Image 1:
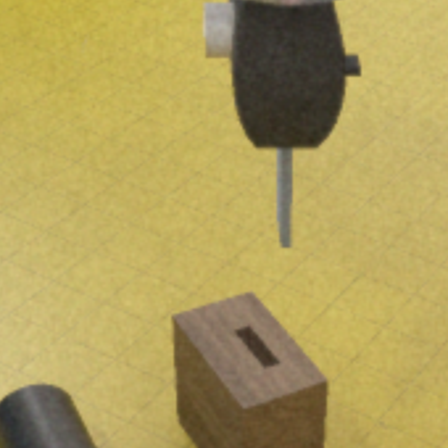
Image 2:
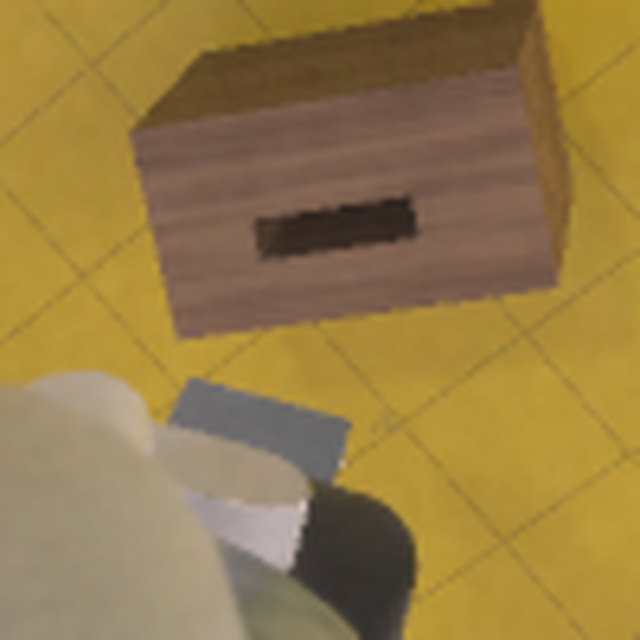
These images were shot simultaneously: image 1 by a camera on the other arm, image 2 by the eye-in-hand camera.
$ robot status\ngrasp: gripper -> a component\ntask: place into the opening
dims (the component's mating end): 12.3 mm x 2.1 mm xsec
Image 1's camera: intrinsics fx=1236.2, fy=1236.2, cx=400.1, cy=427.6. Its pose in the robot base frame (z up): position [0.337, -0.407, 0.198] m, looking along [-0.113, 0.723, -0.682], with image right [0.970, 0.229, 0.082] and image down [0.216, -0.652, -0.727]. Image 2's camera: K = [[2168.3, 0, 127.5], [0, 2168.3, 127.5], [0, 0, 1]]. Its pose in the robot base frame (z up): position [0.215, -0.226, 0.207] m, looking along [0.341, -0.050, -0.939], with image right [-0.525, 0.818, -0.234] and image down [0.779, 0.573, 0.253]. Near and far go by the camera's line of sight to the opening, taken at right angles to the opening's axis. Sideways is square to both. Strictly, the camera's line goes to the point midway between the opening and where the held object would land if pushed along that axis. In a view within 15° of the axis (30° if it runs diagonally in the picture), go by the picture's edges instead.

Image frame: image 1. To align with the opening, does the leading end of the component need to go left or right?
left
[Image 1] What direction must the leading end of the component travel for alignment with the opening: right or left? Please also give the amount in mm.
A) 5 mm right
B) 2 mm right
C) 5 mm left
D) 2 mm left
C
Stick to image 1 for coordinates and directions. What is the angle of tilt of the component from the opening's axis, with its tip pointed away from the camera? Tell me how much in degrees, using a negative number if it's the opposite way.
-1
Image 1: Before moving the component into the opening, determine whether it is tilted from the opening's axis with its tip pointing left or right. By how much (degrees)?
right, 1°
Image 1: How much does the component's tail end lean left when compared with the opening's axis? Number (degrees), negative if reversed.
1
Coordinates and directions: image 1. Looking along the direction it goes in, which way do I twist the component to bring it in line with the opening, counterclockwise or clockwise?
Twist it 24° counterclockwise.
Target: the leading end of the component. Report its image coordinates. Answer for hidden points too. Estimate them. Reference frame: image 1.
(283, 230)
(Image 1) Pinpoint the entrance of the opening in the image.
(257, 346)
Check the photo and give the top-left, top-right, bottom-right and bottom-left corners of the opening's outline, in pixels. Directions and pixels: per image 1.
(233, 330), (249, 325), (281, 363), (264, 368)
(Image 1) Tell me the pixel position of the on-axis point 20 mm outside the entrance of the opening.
(257, 269)
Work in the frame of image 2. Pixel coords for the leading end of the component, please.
(268, 410)
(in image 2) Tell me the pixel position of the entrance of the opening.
(334, 228)
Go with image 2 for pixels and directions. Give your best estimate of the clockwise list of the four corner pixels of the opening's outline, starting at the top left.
(251, 220), (411, 195), (420, 238), (260, 261)
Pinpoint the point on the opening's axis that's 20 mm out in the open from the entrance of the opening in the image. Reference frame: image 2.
(297, 306)
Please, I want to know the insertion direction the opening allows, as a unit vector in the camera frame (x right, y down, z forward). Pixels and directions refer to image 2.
[0.23, -0.25, 0.94]
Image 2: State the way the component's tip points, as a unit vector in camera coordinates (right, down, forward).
[0.21, -0.25, 0.95]
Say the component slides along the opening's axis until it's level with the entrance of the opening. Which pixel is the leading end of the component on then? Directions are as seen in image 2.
(326, 284)
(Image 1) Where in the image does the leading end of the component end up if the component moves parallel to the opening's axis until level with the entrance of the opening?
(281, 345)
